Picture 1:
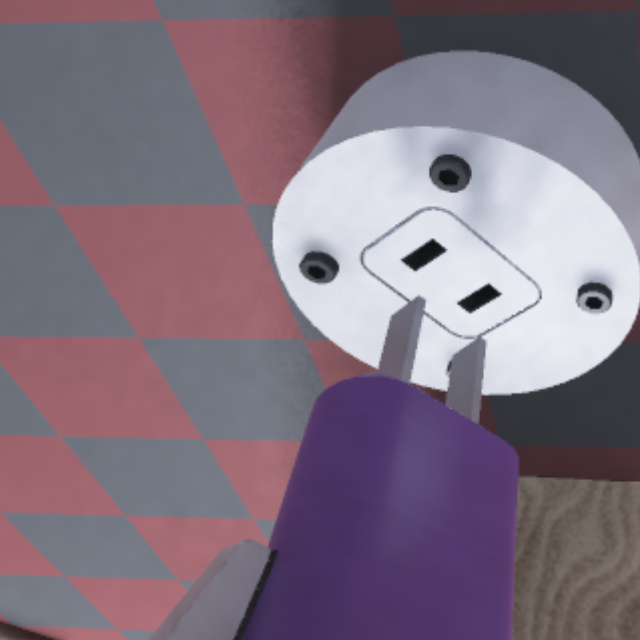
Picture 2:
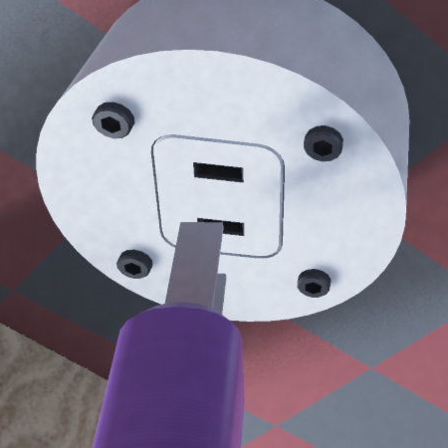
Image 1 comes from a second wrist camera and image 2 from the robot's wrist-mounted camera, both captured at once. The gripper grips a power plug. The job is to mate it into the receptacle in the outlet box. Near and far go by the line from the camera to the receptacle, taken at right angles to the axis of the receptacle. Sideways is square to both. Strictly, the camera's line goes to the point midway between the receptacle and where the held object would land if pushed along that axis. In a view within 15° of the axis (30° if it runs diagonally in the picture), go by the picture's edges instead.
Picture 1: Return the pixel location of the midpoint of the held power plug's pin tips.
[440, 326]

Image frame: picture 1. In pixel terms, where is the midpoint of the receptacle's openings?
[452, 277]

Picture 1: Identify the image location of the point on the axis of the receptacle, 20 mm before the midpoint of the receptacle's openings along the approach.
[417, 375]

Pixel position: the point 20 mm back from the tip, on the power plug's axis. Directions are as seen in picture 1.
[421, 437]

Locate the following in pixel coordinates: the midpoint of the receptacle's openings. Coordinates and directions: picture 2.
[219, 200]

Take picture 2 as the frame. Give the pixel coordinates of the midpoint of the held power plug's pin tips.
[204, 250]

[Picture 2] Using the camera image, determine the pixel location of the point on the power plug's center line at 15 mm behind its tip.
[191, 335]

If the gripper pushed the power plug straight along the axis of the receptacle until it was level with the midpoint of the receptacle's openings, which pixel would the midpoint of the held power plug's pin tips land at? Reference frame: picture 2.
[220, 204]

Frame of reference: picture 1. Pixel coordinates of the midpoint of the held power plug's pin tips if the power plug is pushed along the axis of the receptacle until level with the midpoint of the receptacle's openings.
[455, 280]

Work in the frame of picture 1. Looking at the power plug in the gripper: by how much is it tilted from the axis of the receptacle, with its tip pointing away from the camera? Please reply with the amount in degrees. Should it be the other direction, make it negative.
4

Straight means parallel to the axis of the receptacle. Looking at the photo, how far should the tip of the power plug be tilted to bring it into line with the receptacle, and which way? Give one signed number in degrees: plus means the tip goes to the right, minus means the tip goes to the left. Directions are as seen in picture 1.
7°

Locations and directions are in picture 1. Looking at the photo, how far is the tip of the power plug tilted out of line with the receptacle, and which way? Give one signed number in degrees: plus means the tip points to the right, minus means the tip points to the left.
-7°

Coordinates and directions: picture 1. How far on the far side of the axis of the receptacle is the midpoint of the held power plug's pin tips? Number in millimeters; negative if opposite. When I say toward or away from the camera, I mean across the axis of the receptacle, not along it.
0.4

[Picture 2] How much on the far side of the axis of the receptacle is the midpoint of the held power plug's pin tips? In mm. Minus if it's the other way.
0.9

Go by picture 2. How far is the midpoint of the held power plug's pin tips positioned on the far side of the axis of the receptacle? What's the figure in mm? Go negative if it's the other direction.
0.9
